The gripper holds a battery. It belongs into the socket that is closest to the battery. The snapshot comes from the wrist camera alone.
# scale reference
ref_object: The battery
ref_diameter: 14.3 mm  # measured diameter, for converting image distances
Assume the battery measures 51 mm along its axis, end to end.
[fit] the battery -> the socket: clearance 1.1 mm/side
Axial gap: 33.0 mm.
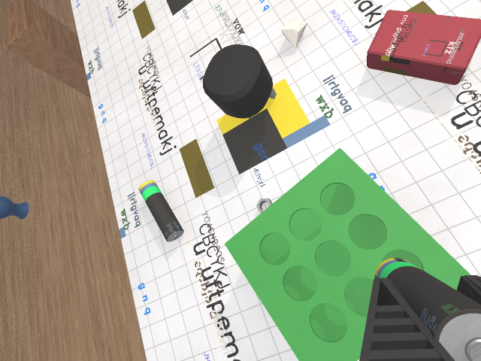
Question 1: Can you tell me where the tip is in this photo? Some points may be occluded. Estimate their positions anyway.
x=397, y=279
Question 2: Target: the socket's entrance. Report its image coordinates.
x=401, y=269
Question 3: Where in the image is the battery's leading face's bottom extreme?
x=399, y=300
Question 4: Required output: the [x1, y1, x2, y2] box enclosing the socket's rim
[380, 249, 423, 289]
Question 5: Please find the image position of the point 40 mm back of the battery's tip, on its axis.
x=453, y=327
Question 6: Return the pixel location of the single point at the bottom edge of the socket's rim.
x=404, y=289
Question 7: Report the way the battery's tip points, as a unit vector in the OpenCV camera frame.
[0.25, 0.09, 0.96]
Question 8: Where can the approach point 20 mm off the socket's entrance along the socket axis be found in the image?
x=408, y=271
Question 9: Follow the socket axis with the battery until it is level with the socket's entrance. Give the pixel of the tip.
x=389, y=273
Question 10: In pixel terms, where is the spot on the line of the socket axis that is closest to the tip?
x=413, y=273
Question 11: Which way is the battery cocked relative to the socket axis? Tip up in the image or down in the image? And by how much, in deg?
Up, 10°
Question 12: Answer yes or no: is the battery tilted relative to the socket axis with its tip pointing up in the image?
Yes
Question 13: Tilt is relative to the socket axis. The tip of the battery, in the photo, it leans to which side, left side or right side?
left
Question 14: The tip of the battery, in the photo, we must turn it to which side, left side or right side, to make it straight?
right
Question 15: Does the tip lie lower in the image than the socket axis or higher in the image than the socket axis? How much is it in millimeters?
Lower, 2 mm
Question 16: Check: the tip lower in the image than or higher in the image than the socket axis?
Lower
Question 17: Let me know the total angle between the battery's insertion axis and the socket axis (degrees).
13°
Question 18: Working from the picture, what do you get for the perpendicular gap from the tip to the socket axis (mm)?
5 mm
